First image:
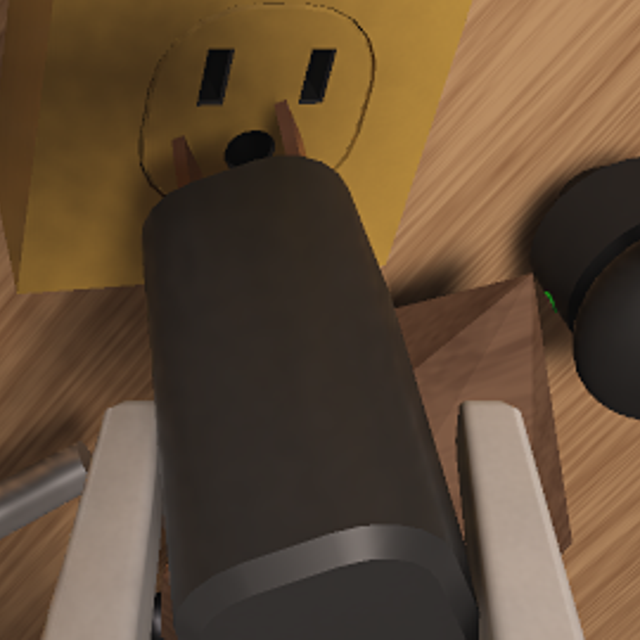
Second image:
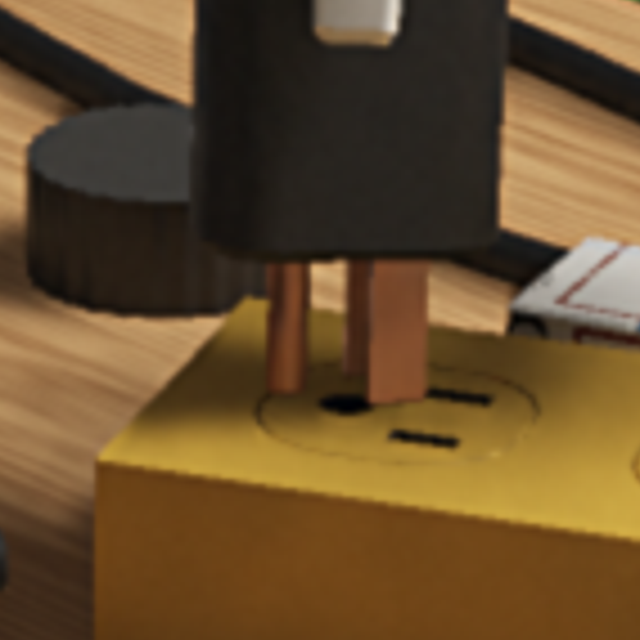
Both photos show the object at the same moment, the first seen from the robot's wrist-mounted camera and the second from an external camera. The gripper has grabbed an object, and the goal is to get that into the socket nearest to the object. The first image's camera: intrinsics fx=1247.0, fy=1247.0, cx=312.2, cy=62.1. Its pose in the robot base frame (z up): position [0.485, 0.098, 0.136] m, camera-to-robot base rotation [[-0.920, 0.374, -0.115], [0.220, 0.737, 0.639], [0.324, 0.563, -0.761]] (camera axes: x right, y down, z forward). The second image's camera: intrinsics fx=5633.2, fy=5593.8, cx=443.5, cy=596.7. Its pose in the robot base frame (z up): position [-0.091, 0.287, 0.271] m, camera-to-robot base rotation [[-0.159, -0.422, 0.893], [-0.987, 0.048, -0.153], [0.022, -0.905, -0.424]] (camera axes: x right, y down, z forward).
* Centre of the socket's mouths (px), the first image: (259, 112)
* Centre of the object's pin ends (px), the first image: (250, 166)
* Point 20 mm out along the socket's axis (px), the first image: (313, 223)
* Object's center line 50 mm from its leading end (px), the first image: (323, 532)
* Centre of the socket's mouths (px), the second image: (397, 411)
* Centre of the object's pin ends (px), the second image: (337, 390)
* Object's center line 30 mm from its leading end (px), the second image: (346, 126)
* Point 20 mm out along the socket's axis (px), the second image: (400, 244)
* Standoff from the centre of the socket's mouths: 2 mm
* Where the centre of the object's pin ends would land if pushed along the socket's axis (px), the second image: (337, 402)
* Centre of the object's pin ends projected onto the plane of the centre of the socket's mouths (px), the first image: (247, 158)
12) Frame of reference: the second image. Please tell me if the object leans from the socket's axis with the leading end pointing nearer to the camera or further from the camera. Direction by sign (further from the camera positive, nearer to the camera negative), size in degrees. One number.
-9
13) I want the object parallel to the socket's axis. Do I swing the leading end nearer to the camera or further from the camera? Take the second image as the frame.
Further
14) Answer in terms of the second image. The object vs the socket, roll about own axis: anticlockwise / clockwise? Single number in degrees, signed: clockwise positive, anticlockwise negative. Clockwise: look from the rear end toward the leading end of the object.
-30
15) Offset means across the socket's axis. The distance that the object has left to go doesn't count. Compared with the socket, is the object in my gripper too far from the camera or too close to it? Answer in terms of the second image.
It's too far from the camera.
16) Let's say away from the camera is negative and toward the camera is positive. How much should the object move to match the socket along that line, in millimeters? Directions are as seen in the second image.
+2 mm
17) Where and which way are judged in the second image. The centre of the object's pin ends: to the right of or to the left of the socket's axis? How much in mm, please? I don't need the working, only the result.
Left, 7 mm
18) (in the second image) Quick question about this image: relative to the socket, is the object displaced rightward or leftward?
It's displaced leftward.
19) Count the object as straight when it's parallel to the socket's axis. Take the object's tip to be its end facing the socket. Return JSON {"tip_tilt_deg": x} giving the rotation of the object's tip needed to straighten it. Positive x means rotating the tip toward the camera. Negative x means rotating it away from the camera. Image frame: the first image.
{"tip_tilt_deg": 3}
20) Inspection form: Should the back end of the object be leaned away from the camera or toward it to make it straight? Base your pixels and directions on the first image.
The back end should be leaned 3° away from the camera.
